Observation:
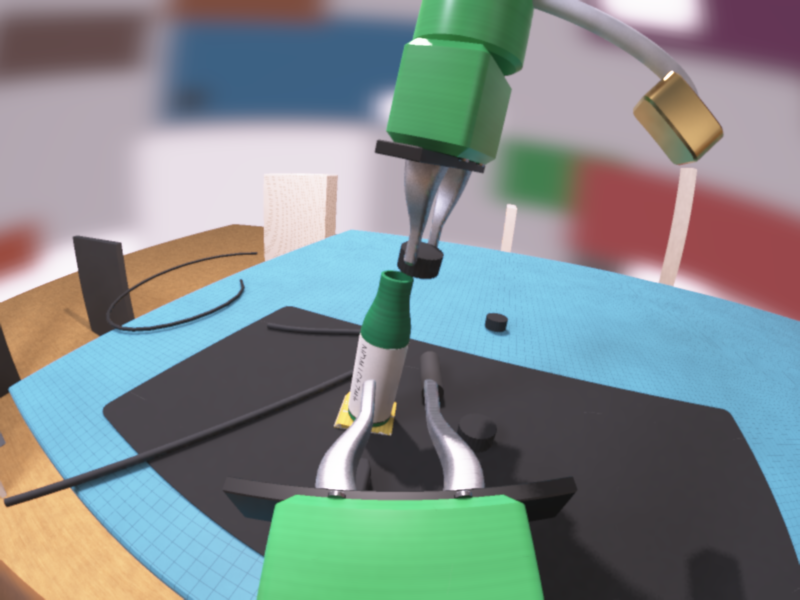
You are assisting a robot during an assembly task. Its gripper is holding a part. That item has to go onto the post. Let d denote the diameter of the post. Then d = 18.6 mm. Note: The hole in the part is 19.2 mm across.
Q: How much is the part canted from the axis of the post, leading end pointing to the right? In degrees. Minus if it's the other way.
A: -1
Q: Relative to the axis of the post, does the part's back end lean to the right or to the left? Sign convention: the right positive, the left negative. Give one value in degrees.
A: 1
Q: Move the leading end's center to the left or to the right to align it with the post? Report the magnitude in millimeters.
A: left, 10.2 mm
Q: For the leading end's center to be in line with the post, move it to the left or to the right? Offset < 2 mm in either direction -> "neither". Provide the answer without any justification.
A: left
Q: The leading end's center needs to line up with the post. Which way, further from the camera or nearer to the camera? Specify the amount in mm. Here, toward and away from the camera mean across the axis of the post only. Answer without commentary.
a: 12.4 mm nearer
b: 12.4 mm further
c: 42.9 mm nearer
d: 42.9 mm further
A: a
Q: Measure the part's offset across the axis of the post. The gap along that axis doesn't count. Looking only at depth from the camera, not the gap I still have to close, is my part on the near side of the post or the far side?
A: It's on the far side.
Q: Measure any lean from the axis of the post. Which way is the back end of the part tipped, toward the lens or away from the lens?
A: Toward the lens
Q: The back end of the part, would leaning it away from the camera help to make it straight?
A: Yes
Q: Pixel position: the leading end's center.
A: (417, 268)
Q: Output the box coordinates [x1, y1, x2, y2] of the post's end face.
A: [381, 269, 414, 282]
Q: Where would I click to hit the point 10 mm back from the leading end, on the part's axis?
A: (421, 253)
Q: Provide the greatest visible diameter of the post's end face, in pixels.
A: 34 px
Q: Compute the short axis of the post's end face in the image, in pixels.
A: 10 px
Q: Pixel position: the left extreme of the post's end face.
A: (381, 272)
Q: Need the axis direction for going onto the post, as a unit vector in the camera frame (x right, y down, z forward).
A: [-0.20, 0.91, 0.37]
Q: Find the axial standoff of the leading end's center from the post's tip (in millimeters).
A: 2.8 mm
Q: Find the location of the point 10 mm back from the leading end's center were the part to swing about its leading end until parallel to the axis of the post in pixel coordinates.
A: (421, 252)
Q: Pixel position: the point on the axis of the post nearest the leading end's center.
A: (398, 271)
